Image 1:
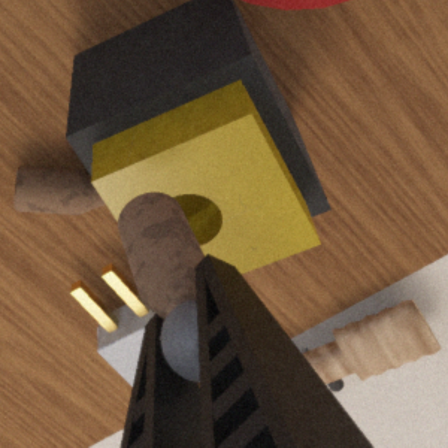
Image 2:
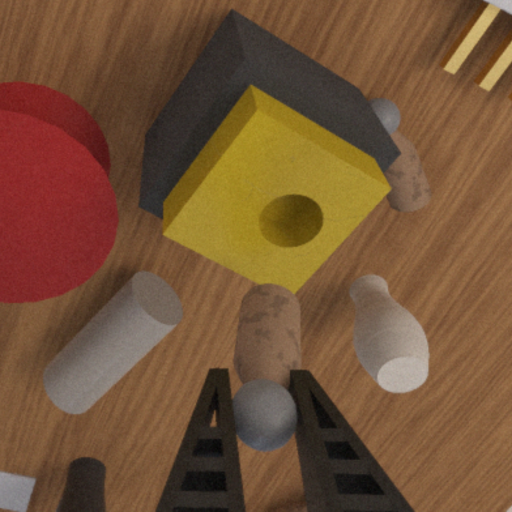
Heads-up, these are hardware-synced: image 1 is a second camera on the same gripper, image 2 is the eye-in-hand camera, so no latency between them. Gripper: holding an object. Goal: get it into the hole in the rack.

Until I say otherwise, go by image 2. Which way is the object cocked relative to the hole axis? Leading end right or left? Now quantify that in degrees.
right, 8°
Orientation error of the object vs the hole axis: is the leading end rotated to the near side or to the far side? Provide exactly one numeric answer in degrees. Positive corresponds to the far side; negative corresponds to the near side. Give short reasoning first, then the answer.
Leading end at [270, 307]
30 mm back along its center line: [263, 408]
If it were straight, that would be at [293, 425]
The difference has a component of 18.6 px to the near side
At about 3.88 px/mm, that's 18.6 / 3.88 = 4.8 mm
Its back end leans asin(4.8 / 30) = 9° that way, so its leading end points to the far side
=> 9
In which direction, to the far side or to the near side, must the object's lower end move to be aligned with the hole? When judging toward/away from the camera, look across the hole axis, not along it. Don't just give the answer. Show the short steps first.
Image 2: leading end at [270, 307], hole at [291, 221]
Image 1: leading end at [149, 219], hole at [188, 221]
Let g be the gap along the axis, d the offset away from image 2's camera, and s the offset to the right in image 2
s ≈ -8.8 mm
In image 2 it looks 17.0 mm out along the axis: 0.59 g + 0.8 d + 0.04 s = 17.0
In image 1 it looks -1.1 mm out along the axis: 0.66 g - 0.31 d + 0.69 s = -1.1
Solving: g = 13.2 mm, d = 12.0 mm
=> near side
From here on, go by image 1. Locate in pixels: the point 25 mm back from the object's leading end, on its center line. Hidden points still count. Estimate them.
[186, 310]
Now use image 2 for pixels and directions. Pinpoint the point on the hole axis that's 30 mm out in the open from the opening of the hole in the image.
[317, 314]
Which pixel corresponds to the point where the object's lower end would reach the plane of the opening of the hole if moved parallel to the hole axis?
[263, 269]
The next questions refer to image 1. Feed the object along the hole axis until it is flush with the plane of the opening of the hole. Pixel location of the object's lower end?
[146, 177]
